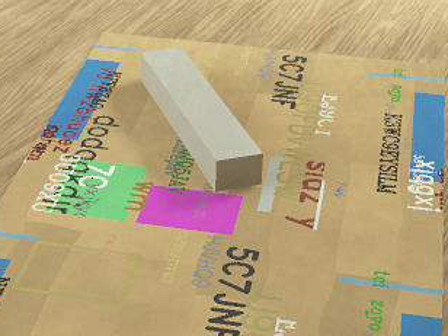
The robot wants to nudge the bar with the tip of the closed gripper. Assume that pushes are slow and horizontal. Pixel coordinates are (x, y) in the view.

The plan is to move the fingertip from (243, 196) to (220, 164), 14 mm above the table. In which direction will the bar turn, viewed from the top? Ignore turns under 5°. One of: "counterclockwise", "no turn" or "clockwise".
no turn
